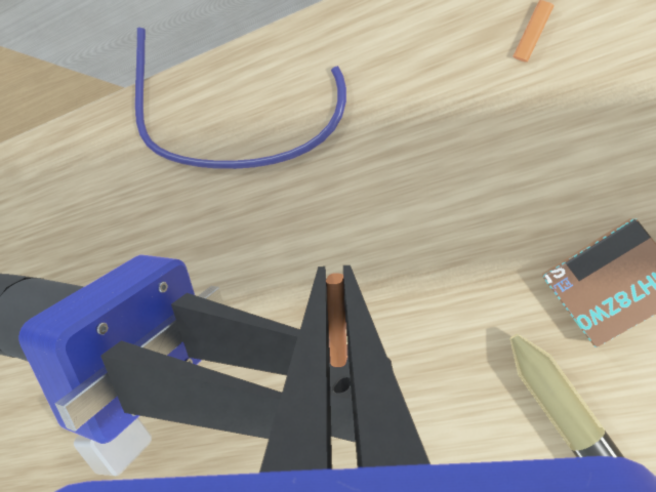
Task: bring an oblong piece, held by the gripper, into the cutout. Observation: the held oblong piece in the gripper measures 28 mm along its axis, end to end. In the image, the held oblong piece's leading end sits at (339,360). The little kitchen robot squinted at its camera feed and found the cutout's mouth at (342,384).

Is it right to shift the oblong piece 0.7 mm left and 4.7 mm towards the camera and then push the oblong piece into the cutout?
No. That move goes the wrong way. Swing the oblong piece's back end 10° left, pivoting on its leading end. Turn it 20° clockwise, as seen from its back end. Shift the oblong piece 0.7 mm left and 4.7 mm away from the camera. Then push it straight in.

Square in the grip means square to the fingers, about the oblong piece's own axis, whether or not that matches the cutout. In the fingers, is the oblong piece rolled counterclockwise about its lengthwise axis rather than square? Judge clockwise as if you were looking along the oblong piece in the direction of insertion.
No
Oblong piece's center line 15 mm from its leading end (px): (336,317)
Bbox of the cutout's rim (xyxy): [333, 376, 352, 392]
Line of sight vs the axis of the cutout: 53°
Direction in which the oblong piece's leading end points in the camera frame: [0.05, 0.93, 0.36]
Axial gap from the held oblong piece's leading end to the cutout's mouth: 12.6 mm
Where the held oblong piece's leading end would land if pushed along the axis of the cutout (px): (347,392)
